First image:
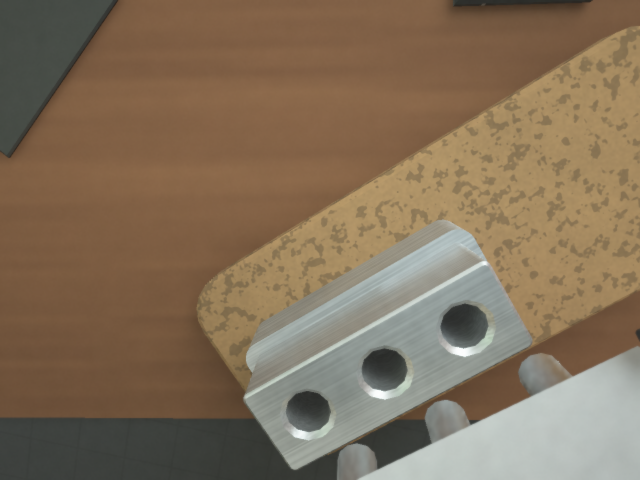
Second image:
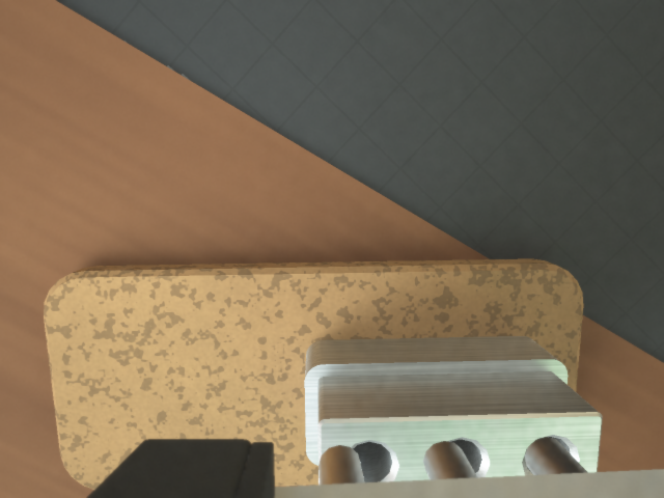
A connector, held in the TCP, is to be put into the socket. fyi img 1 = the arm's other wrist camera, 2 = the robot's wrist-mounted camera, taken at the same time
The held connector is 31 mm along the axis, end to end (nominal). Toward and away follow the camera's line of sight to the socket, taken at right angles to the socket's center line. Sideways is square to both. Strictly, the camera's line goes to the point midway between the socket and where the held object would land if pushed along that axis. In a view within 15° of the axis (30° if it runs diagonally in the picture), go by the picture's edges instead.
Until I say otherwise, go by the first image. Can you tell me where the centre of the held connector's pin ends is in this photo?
(445, 418)

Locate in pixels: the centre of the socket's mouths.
(384, 372)

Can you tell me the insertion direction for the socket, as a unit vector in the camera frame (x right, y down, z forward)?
[0.03, -0.19, 0.98]

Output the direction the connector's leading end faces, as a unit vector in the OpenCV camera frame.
[0.06, -0.20, 0.98]

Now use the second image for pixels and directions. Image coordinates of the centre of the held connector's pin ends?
(443, 459)

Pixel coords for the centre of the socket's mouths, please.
(460, 463)

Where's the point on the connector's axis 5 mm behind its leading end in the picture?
(458, 489)

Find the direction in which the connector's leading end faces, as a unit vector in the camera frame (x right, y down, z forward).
[-0.07, -0.17, 0.98]

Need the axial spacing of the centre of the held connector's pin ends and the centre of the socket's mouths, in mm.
7 mm

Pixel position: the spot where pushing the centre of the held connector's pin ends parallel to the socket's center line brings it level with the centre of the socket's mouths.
(429, 427)

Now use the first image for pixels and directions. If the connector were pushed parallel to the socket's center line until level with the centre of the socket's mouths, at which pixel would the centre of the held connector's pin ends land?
(432, 389)

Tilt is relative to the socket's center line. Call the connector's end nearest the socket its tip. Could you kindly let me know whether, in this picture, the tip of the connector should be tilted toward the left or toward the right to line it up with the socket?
The tip should be tilted toward the left.

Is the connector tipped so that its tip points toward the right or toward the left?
Its tip points toward the right.

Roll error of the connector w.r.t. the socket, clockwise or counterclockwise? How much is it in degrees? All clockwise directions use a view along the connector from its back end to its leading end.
Clockwise, 1°

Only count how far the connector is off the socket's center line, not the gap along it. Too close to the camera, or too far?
Too far.

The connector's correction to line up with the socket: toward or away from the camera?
Toward
